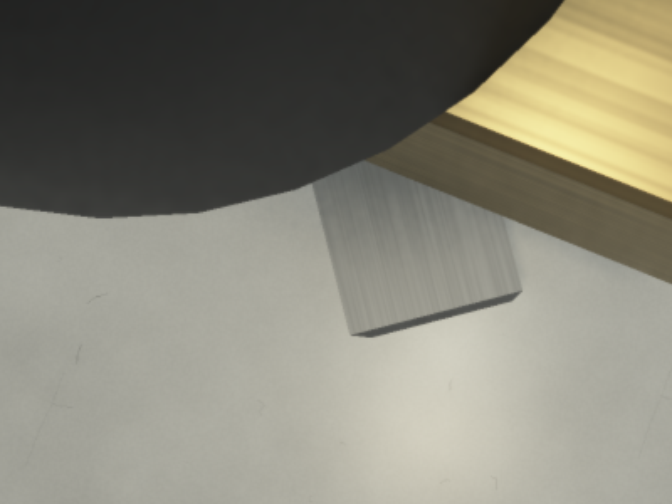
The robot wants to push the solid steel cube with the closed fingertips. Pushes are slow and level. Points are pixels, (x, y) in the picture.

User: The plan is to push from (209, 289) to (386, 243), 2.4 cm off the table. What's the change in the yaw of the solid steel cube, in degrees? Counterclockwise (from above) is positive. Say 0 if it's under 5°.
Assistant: 0

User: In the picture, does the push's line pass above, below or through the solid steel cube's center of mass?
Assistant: Through it
